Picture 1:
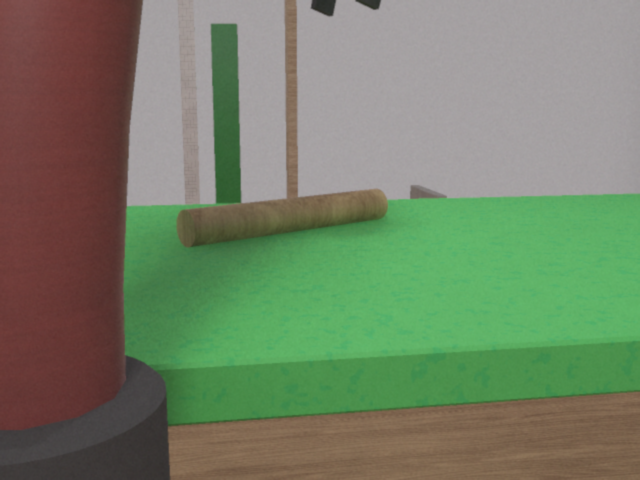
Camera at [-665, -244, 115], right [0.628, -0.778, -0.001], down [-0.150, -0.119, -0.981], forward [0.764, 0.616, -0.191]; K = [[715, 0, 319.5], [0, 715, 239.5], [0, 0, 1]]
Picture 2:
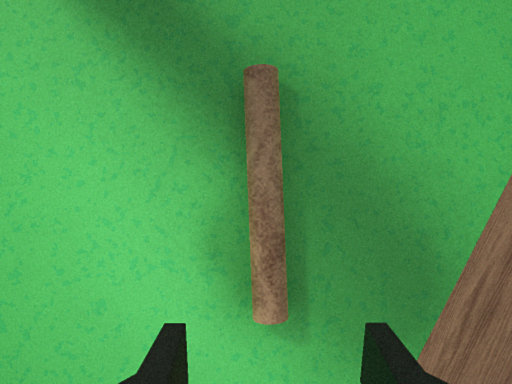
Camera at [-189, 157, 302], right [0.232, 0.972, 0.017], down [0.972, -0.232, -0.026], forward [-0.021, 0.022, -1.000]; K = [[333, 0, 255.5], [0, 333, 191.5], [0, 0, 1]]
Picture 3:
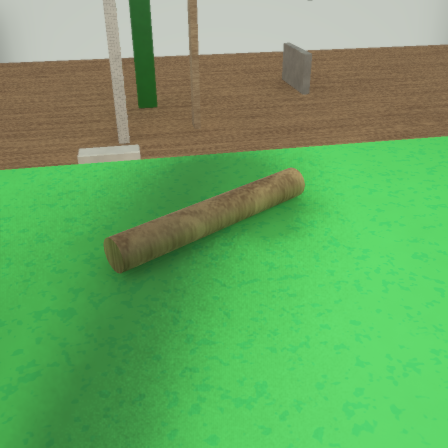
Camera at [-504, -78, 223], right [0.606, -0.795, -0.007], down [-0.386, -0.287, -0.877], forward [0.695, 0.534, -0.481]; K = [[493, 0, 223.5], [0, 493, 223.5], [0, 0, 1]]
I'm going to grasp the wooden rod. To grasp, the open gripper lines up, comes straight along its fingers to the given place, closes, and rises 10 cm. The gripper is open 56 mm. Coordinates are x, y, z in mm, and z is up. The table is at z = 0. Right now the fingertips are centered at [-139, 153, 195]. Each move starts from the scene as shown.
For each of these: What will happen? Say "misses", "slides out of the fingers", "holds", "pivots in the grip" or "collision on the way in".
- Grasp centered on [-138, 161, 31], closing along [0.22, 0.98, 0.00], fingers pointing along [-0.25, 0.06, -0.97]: slides out of the fingers
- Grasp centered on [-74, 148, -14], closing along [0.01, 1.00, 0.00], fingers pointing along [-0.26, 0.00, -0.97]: collision on the way in
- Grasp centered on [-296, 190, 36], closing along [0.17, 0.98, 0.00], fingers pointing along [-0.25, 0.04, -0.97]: misses
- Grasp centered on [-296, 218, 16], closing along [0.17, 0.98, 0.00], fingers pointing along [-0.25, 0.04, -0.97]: collision on the way in
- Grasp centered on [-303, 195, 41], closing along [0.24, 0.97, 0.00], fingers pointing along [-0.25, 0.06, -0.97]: misses
